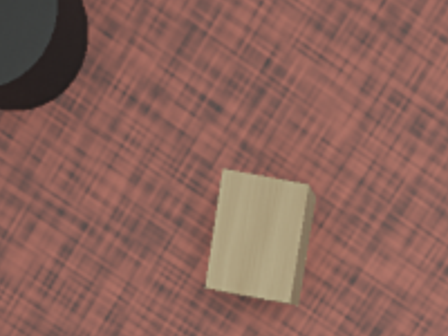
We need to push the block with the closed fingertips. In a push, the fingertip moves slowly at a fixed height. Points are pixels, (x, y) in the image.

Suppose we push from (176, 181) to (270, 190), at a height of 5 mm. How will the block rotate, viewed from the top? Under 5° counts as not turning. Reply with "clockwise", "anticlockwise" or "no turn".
clockwise

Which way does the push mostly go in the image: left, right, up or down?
right
